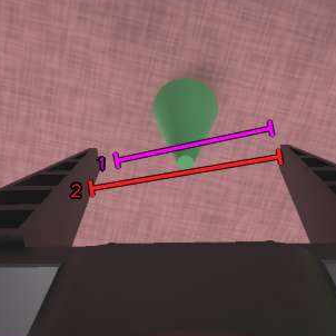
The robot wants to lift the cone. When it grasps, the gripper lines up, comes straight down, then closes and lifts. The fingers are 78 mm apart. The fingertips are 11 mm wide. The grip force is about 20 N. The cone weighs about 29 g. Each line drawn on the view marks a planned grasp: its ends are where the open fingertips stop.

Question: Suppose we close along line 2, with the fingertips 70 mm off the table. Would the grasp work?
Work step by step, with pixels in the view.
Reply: Open fingertips: (91, 188) and (279, 156)
Way in: clear.
Between the pads: nothing. They close 5 mm short of it.
Answer: No
